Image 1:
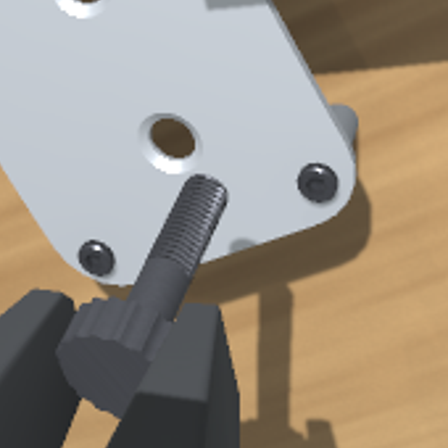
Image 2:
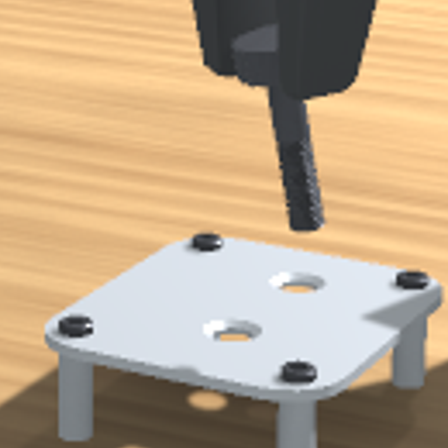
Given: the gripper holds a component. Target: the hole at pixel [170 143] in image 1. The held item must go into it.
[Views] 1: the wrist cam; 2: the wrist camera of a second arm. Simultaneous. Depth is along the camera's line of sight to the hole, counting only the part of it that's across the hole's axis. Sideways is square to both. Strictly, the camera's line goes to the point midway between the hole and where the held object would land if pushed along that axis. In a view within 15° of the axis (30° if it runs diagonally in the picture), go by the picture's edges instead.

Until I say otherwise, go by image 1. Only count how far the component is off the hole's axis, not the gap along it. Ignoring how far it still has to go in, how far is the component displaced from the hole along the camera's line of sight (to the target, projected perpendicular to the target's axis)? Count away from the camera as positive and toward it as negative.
-9.0 mm

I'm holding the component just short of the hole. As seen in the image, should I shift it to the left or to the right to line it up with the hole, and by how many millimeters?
To the left, 6.2 mm

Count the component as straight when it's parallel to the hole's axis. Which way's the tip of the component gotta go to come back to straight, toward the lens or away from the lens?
Away

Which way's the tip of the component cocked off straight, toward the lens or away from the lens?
Toward

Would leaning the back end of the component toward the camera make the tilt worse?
No
